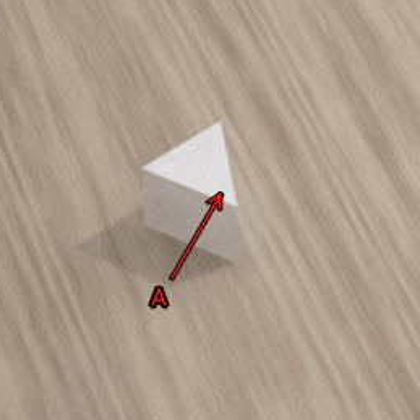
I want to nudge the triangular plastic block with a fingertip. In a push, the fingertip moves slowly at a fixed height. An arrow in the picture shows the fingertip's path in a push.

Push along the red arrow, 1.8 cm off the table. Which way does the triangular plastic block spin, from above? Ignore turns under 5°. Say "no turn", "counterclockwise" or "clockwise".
counterclockwise

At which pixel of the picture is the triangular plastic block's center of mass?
(199, 194)
